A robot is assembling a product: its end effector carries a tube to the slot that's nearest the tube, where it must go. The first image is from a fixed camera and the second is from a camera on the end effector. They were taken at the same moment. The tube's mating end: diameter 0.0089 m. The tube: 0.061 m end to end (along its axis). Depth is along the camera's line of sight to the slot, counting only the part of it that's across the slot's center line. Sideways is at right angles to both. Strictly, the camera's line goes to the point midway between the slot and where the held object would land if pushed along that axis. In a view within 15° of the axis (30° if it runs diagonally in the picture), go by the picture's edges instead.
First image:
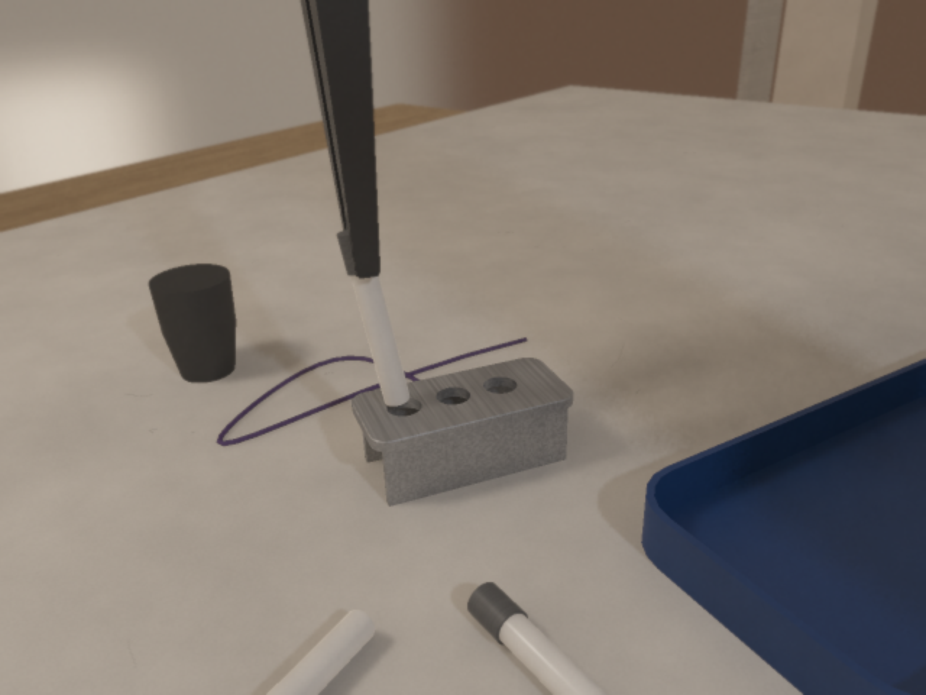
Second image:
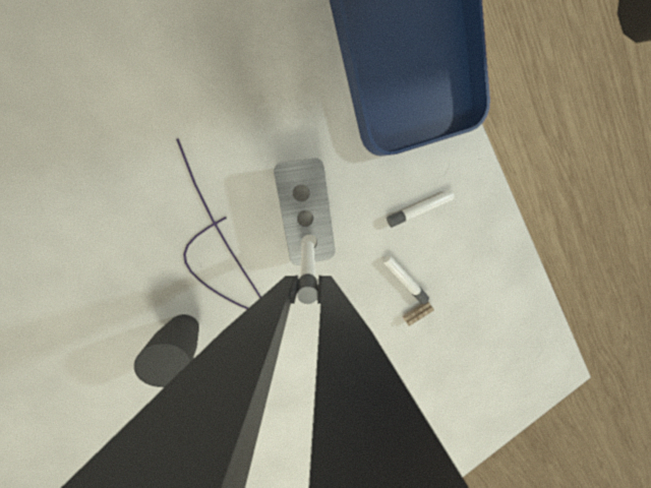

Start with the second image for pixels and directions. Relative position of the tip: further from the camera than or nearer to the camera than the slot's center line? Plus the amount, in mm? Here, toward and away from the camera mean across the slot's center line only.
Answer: 1.1 mm further
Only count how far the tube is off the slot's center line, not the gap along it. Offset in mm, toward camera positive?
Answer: -1.1 mm
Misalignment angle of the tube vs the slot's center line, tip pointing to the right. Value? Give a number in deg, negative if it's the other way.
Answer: 10
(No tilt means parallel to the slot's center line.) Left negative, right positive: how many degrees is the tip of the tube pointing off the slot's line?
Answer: 10°
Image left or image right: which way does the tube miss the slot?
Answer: Image left
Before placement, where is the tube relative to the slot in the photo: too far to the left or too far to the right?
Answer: It's too far to the left.
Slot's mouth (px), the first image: (404, 406)
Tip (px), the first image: (397, 400)
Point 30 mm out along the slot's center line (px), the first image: (398, 328)
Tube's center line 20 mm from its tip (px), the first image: (383, 348)
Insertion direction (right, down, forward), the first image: [0.04, 0.89, 0.45]
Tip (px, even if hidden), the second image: (307, 245)
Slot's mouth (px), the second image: (309, 242)
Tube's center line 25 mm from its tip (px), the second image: (307, 262)
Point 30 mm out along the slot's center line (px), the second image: (315, 255)
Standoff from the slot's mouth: 1.9 mm
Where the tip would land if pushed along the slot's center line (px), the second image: (307, 245)
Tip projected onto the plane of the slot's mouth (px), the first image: (398, 405)
